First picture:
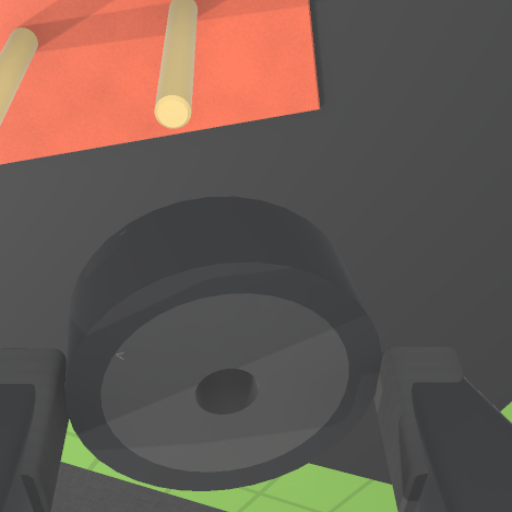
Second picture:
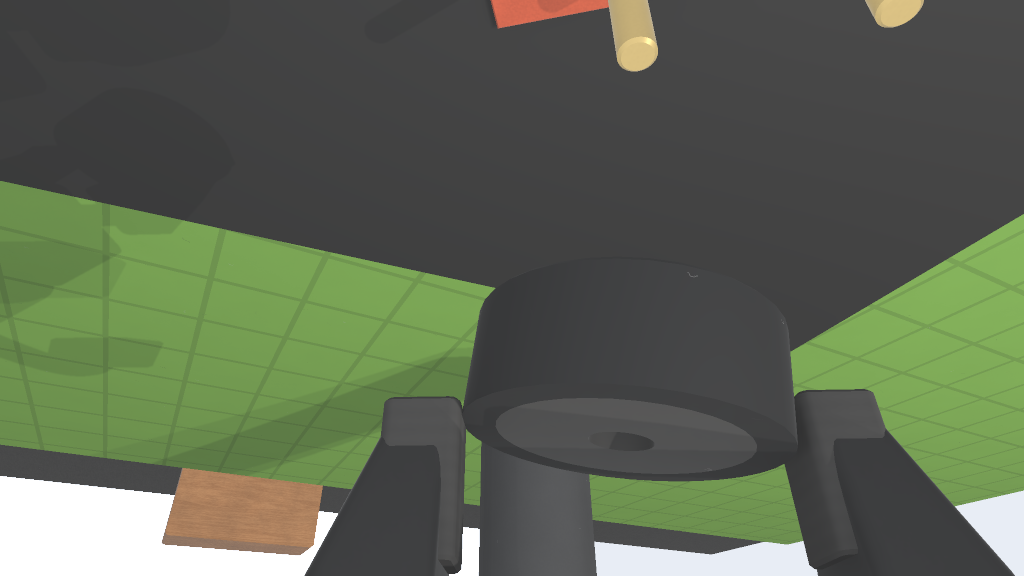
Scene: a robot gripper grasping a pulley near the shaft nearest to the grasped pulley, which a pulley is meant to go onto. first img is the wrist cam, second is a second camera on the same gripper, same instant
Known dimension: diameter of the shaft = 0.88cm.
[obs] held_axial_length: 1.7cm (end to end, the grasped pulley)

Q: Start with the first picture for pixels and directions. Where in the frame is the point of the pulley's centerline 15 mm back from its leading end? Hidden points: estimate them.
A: (224, 381)

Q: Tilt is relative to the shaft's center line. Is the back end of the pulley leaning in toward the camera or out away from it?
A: toward

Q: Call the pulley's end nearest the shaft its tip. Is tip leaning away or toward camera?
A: away

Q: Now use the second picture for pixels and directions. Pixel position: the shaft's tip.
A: (637, 56)

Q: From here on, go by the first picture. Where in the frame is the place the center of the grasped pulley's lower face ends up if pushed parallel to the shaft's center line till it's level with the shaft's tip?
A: (213, 116)

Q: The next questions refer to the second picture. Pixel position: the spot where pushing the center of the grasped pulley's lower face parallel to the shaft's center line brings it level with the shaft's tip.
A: (592, 55)

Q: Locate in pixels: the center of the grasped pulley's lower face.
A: (626, 332)

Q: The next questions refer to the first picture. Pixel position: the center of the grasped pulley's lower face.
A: (211, 316)

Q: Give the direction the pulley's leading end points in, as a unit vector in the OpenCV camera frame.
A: [-0.13, -0.60, 0.79]

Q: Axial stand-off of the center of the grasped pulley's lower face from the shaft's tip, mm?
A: 68 mm

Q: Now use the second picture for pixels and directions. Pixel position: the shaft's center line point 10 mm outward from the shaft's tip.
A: (643, 87)

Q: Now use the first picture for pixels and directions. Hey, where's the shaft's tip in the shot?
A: (172, 113)

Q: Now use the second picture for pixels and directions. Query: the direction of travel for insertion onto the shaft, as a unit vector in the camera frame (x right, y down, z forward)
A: [-0.01, -0.84, 0.54]

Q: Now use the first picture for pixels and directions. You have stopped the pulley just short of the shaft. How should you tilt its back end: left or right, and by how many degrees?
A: Left, 8°

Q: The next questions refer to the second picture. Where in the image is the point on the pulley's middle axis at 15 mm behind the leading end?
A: (621, 426)
